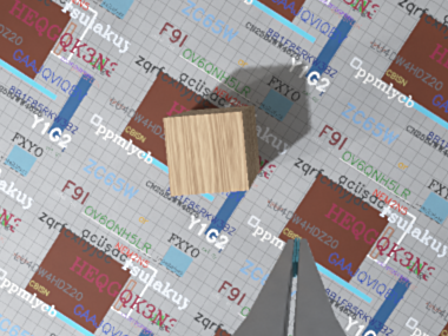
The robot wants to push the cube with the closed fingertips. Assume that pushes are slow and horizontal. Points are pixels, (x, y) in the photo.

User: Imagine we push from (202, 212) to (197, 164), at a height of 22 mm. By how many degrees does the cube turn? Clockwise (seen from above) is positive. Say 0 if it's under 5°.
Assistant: 13
